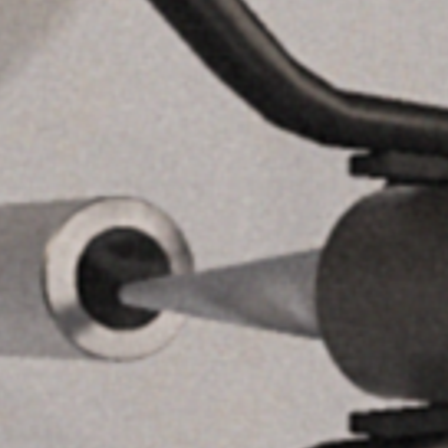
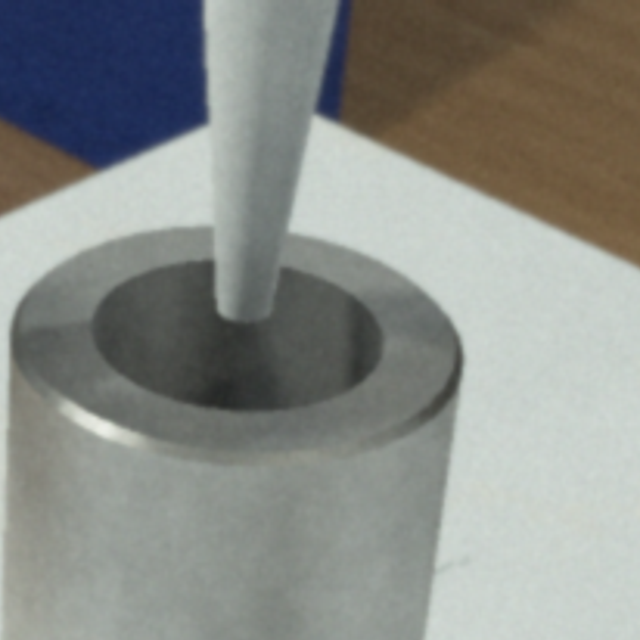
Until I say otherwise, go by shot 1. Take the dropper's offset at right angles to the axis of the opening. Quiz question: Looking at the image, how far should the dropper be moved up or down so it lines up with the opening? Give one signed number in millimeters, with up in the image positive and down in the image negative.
+1.8 mm
